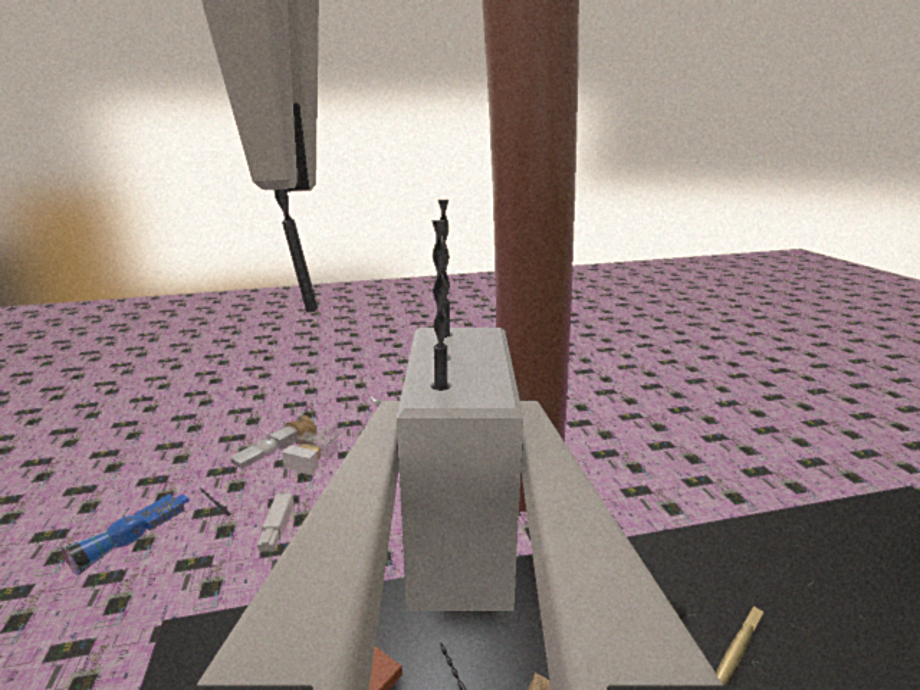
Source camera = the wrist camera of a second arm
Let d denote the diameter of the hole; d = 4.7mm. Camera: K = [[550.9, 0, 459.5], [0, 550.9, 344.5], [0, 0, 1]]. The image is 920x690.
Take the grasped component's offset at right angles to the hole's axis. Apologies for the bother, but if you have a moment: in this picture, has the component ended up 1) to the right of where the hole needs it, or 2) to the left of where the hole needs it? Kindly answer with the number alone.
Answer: 2

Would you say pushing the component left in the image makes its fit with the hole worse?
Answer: Yes

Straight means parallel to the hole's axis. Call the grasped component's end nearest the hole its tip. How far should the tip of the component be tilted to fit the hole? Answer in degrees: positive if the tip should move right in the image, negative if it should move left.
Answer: -9°
